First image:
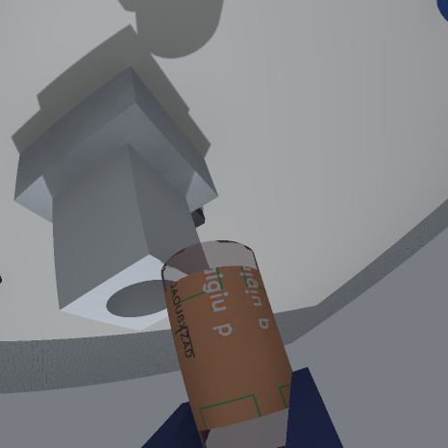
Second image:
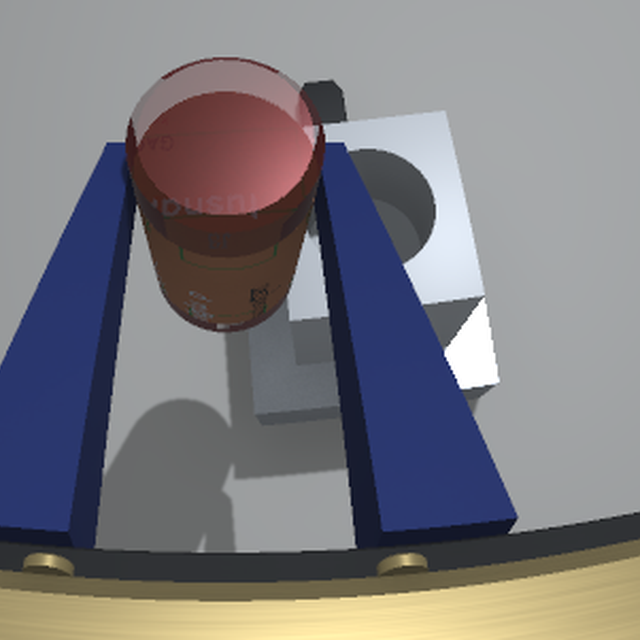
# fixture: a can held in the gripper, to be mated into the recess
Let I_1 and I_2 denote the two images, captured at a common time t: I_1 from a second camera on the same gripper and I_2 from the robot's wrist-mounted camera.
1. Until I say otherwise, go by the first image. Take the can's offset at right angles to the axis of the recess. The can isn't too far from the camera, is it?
No, it isn't.
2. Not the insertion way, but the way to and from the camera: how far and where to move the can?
29 mm farther from the camera
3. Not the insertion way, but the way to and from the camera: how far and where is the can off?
29 mm too close to the camera
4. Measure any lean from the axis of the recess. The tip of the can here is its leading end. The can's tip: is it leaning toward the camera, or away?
toward
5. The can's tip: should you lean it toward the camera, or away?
away
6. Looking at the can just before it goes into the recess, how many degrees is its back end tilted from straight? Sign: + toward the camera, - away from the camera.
-3°
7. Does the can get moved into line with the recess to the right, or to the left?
left
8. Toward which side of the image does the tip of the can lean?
Right
